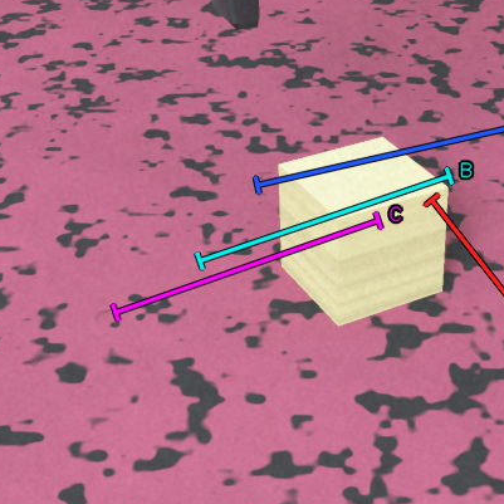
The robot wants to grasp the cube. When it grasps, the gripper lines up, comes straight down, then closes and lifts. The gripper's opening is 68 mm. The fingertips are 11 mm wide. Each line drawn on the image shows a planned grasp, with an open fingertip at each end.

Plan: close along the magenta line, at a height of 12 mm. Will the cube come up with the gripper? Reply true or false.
false
